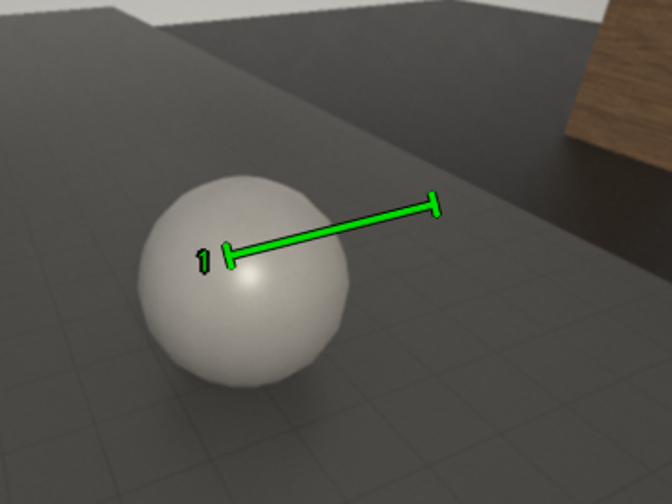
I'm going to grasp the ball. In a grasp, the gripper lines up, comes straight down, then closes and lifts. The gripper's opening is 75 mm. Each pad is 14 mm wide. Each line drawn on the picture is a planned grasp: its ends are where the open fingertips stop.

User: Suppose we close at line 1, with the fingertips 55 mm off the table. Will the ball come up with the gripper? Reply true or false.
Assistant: false
